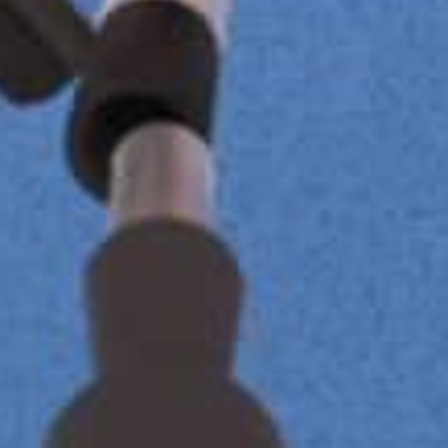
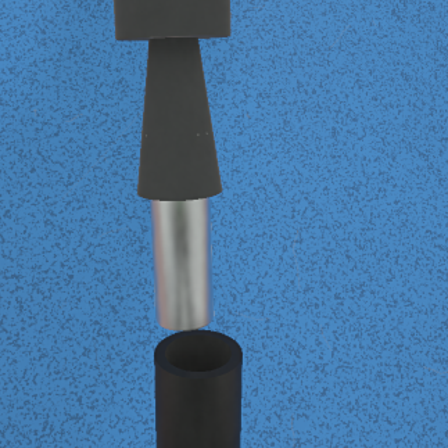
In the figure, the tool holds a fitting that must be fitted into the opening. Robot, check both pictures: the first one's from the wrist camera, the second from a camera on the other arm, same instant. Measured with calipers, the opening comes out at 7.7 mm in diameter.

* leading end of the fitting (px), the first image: [162, 168]
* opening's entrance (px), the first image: [136, 144]
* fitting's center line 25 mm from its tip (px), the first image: [163, 389]
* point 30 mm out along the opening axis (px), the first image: [83, 383]
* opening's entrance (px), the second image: [198, 352]
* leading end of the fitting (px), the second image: [184, 318]
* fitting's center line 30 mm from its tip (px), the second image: [174, 57]
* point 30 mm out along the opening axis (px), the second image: [198, 94]
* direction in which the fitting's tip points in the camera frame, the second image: [0.03, 0.98, 0.17]
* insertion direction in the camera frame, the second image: [0.00, 0.97, 0.25]
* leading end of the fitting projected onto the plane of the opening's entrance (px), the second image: [185, 345]
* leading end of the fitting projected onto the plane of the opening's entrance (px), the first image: [166, 146]
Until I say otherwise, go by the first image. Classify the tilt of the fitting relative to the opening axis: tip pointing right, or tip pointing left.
left
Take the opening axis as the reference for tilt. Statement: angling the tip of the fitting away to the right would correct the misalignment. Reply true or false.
true
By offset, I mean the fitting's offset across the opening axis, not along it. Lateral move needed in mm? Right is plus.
-2.1 mm
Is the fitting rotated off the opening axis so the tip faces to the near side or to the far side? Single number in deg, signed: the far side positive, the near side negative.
-1
